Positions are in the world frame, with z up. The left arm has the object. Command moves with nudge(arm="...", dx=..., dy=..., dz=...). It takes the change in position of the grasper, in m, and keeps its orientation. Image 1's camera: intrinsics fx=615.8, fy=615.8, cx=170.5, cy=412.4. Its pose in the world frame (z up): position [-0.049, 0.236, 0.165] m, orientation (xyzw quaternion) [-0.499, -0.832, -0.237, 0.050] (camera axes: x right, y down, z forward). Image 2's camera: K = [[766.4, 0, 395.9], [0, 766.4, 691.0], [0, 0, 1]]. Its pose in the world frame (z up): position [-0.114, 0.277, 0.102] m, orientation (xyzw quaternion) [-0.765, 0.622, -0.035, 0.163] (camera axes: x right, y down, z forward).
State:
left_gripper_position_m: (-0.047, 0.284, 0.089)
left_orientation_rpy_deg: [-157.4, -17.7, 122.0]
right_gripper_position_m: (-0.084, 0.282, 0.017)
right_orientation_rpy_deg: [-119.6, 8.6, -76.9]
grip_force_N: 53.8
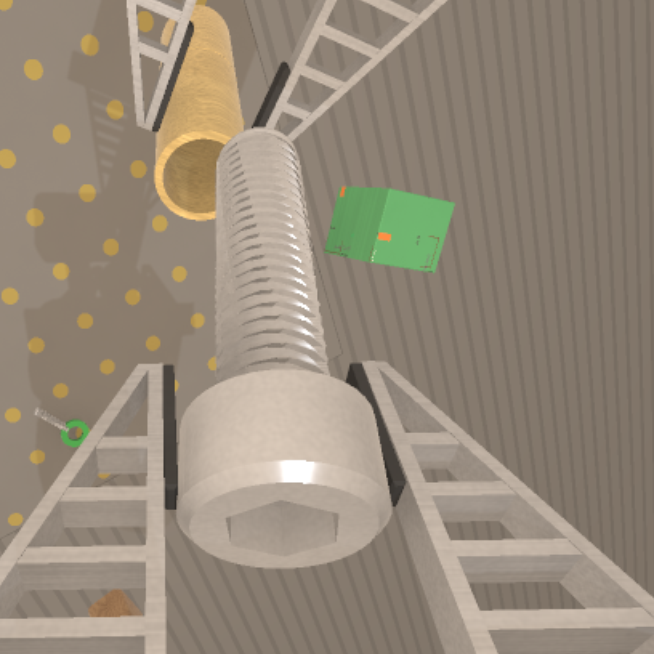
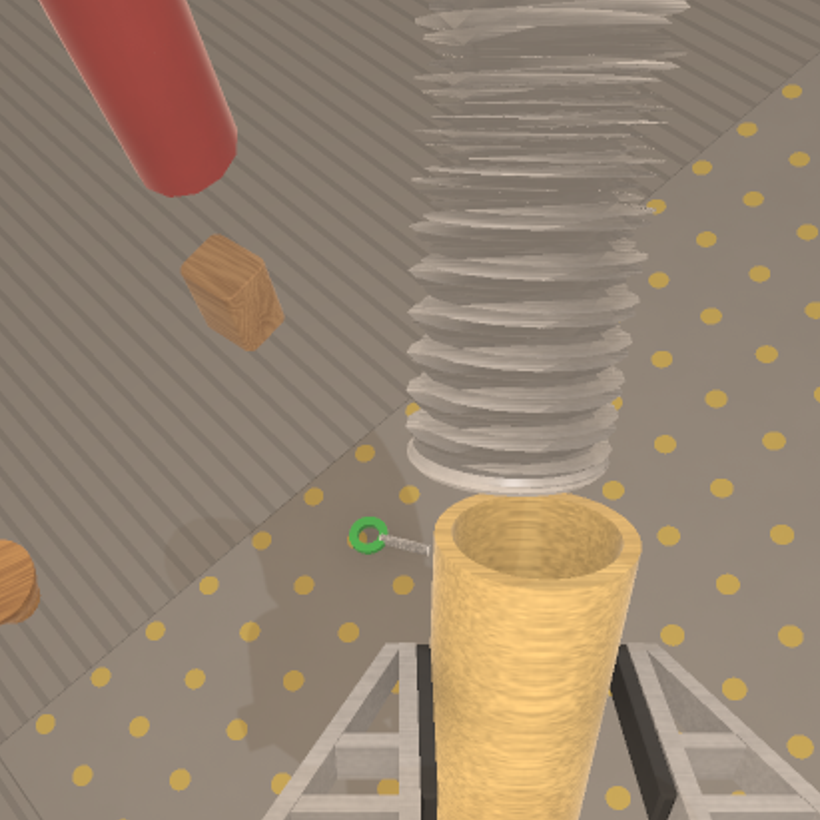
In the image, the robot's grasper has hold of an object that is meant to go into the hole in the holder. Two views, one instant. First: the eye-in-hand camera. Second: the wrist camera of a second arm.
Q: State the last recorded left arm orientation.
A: [-157.4, -17.7, 122.0]
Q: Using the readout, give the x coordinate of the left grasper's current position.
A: -0.047
